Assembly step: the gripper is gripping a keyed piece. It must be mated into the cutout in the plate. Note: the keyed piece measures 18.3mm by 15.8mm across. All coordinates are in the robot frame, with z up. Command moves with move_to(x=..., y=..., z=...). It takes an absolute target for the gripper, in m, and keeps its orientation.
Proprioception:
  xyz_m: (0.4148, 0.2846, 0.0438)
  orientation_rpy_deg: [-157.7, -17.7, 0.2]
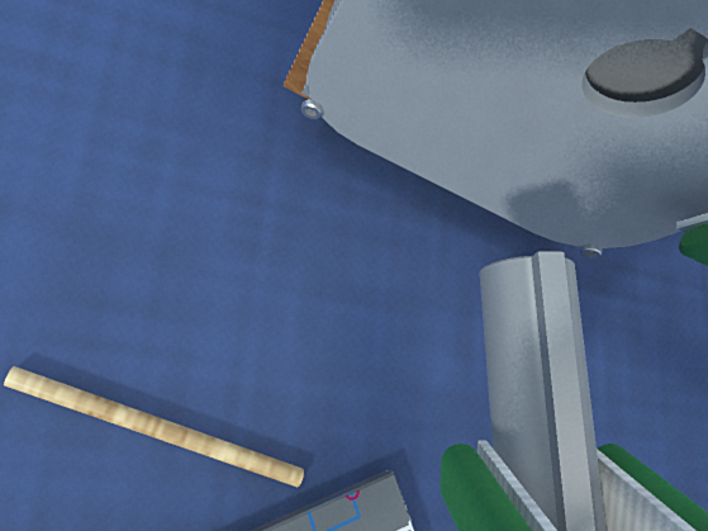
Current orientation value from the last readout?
[-157.7, -17.7, 0.2]
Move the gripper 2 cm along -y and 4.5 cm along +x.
move_to(x=0.4598, y=0.2646, z=0.0438)
